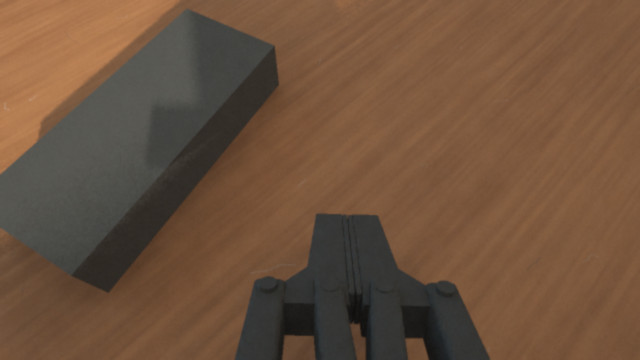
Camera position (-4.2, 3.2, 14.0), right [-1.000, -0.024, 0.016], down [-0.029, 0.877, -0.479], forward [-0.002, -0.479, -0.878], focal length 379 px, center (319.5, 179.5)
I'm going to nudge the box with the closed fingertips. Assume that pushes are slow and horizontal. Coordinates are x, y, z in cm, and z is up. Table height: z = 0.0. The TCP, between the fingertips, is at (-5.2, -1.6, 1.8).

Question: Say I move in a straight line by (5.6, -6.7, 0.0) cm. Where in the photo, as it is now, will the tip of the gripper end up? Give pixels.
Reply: (214, 76)

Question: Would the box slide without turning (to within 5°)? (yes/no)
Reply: no
